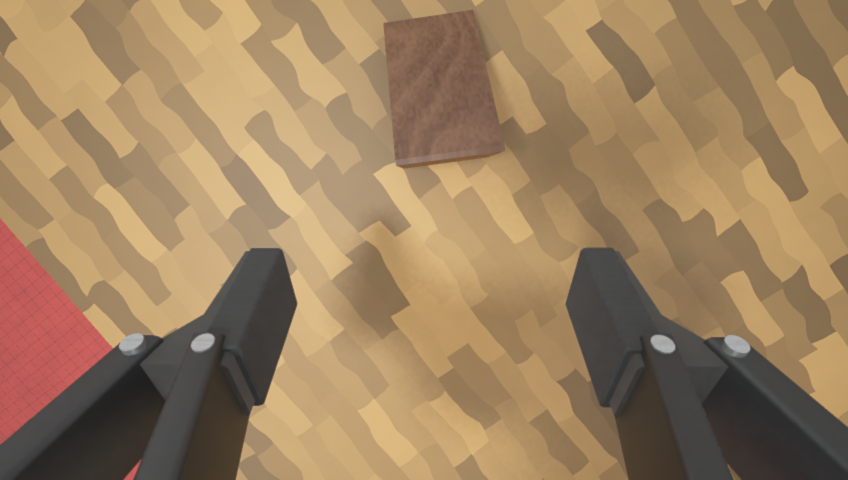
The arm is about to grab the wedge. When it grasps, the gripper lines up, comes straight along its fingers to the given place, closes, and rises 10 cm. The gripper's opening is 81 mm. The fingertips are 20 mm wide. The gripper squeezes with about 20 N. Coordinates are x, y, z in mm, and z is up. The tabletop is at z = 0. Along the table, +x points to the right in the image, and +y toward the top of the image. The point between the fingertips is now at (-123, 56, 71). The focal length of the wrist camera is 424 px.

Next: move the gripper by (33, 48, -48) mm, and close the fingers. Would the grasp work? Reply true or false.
false

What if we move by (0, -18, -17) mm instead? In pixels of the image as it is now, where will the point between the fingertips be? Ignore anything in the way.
(430, 317)

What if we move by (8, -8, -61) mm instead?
(449, 263)
